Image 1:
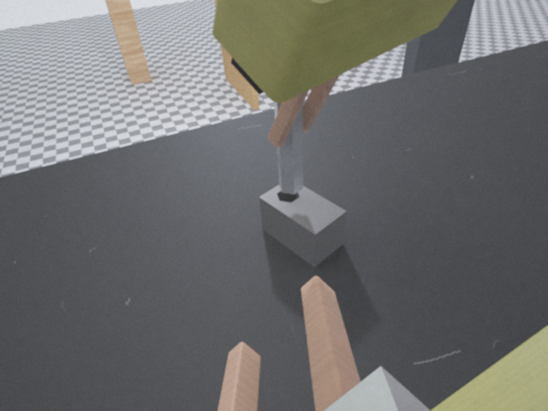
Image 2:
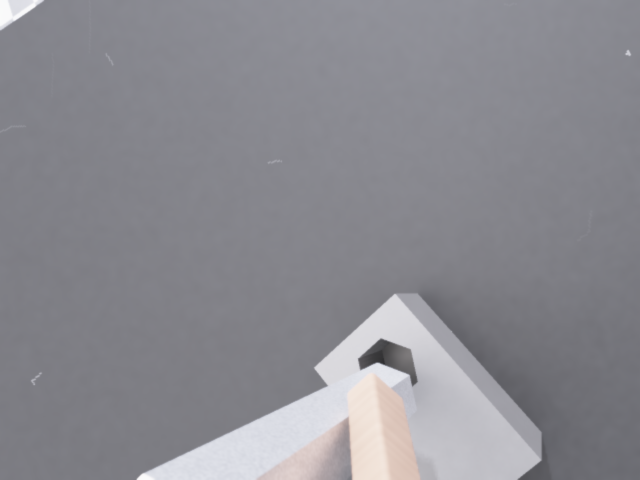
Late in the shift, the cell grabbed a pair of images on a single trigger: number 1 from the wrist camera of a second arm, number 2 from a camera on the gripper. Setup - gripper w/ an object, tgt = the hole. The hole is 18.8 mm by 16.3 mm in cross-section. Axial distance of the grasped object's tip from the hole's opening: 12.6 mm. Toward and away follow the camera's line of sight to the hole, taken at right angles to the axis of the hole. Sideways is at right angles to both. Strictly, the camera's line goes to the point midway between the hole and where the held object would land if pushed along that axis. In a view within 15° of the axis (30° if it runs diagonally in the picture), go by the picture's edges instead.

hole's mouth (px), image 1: [288, 195]
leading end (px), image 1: [291, 186]
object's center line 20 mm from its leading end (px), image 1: [290, 164]
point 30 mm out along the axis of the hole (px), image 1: [287, 163]
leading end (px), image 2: [384, 397]
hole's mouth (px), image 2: [387, 370]
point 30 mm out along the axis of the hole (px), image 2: [358, 384]
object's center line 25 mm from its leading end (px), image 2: [358, 415]
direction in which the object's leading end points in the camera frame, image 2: [0.34, 0.06, 0.94]
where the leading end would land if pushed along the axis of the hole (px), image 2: [394, 390]
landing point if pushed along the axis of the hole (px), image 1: [291, 199]
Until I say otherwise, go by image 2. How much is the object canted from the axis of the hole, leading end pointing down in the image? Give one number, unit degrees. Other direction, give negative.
0
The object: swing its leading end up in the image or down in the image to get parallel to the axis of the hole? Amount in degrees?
0°
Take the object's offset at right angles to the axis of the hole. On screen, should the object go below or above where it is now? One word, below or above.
above
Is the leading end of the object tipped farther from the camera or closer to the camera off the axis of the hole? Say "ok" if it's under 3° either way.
ok
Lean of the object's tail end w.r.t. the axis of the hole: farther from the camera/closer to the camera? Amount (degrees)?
1° farther
